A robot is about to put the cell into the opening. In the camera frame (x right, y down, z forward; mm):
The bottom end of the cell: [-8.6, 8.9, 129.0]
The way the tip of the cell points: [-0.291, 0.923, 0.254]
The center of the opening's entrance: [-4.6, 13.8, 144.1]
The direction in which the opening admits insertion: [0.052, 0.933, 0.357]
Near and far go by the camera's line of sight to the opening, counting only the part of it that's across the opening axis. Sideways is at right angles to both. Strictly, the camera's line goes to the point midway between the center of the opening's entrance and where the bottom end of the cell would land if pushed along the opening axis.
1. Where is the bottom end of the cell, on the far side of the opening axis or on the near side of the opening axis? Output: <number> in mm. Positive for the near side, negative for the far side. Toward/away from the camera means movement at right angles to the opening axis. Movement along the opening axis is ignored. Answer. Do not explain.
12.0

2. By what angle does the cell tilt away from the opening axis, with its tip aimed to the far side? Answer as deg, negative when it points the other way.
-4.0

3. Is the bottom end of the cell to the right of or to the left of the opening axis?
left

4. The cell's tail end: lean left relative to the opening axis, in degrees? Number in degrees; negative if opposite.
-20.3
